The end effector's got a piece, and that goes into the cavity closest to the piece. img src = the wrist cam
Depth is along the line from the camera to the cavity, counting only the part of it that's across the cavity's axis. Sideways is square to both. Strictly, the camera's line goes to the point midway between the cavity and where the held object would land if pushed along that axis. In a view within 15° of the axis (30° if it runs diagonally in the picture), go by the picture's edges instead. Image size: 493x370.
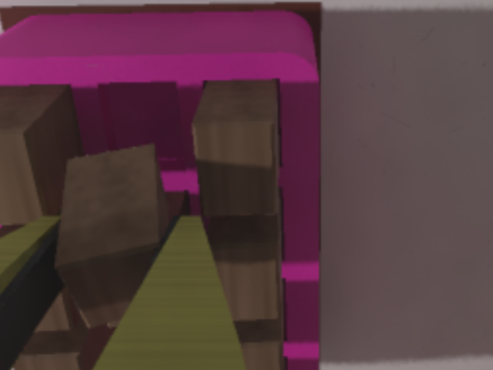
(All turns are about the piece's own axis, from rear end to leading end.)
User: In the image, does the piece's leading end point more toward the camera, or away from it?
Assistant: away
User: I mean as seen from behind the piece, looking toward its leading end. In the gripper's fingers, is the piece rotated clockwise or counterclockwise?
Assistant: clockwise
